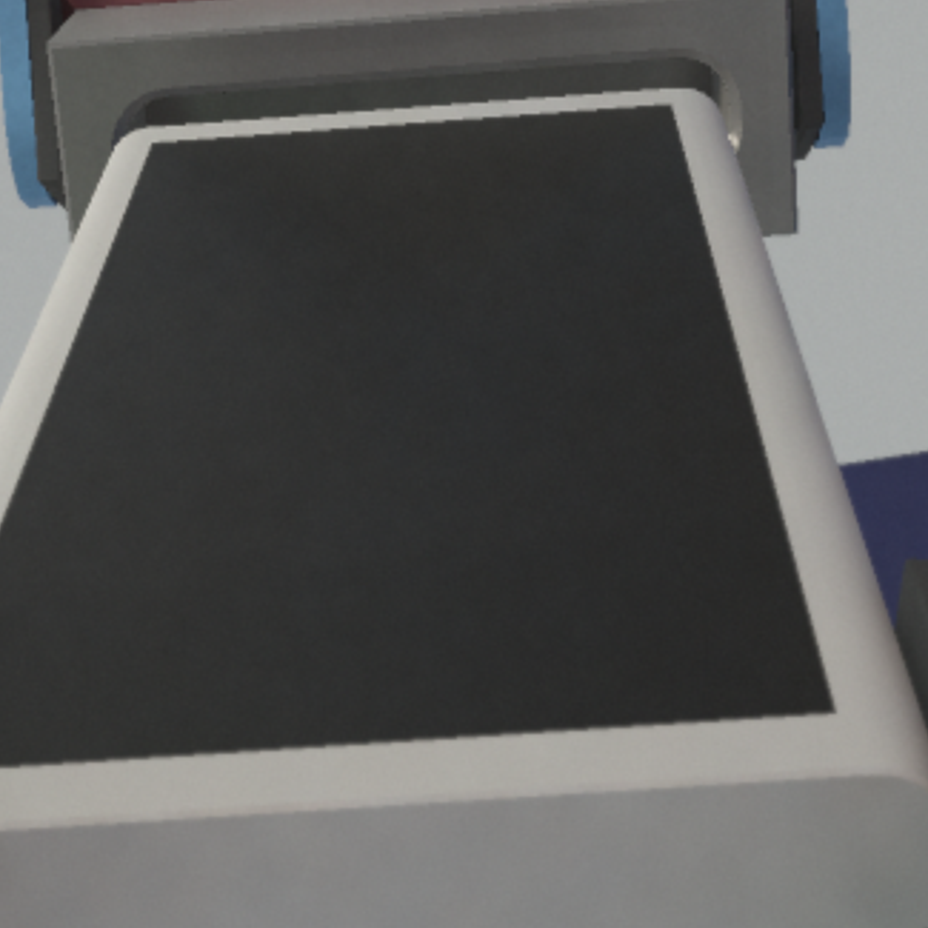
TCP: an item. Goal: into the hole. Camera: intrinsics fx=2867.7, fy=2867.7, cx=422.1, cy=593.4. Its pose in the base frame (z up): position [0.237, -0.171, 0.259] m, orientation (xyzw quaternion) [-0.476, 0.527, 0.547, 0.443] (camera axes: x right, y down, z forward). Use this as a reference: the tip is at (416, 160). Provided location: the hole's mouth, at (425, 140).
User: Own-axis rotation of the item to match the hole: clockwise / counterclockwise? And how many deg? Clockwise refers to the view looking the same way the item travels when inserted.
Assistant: 0°
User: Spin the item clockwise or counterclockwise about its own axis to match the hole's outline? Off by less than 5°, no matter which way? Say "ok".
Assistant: ok
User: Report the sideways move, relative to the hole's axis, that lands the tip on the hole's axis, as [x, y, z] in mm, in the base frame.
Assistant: [-0.2, 0.0, -0.6]
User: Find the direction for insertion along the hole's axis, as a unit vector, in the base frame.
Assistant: [0.27, 0.96, -0.07]
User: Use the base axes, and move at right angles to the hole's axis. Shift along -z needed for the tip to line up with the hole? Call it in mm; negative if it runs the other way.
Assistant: 0.6
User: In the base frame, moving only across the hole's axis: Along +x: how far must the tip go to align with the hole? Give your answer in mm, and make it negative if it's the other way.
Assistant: -0.2
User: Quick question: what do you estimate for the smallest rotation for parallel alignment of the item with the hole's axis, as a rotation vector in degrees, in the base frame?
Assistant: [1, 0, 4]
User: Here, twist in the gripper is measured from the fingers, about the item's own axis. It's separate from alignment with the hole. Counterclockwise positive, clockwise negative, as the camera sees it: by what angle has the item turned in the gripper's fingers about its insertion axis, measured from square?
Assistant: 9°
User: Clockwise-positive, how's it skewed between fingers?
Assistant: -9°
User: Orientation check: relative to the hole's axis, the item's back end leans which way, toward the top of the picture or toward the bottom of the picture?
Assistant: down
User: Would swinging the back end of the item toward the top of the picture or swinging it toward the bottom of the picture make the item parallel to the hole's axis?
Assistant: up
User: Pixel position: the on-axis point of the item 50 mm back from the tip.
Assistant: (402, 376)
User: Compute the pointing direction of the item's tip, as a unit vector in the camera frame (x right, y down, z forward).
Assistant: [0.01, -0.40, 0.92]
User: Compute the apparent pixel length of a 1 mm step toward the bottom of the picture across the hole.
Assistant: 12.6
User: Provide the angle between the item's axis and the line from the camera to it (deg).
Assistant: 15°
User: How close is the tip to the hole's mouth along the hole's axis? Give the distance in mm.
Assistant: Hard to tell when looking along the axis: probably 6 to 30 mm. A side view would settle it.
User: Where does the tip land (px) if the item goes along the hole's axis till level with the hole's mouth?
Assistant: (417, 138)
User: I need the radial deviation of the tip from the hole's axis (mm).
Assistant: 0.7 mm
